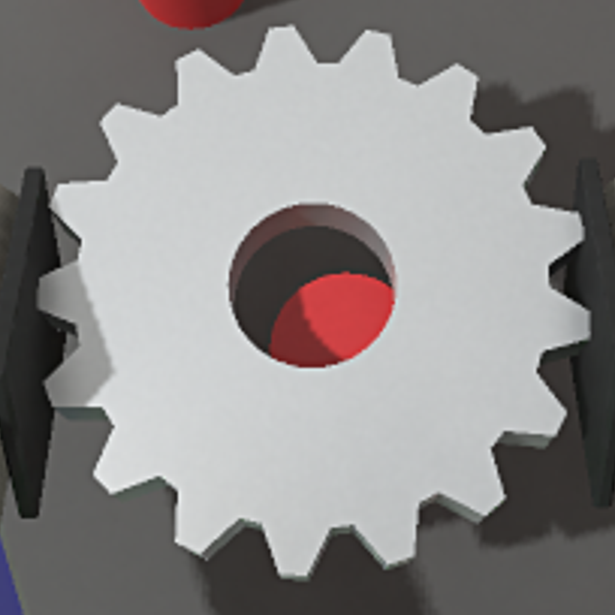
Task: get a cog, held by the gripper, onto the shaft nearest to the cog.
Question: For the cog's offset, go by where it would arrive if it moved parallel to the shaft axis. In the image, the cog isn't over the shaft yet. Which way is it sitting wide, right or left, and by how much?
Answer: Left, 2.9 mm
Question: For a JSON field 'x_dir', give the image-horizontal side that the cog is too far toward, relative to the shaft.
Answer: left
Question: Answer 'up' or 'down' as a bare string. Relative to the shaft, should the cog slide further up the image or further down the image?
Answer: down
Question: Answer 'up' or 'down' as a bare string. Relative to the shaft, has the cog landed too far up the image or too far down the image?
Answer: up
